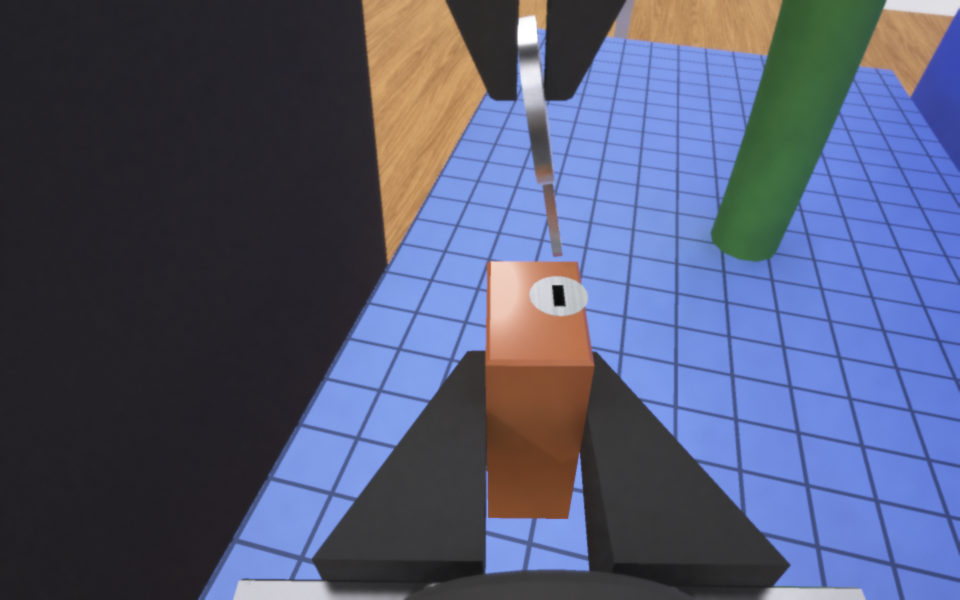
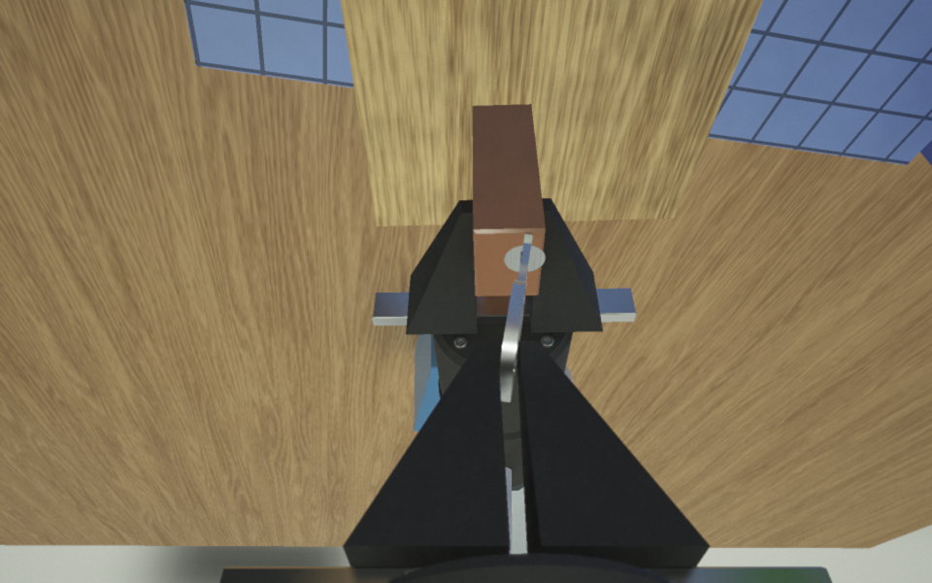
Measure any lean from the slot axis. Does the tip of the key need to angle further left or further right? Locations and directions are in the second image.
Further left

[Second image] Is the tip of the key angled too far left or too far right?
Too far right

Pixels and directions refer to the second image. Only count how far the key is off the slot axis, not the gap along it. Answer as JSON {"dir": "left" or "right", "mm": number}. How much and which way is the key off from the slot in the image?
{"dir": "right", "mm": 1.9}

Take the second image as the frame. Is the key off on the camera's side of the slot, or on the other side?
the camera's side

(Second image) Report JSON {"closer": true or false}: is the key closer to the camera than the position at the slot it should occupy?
{"closer": true}
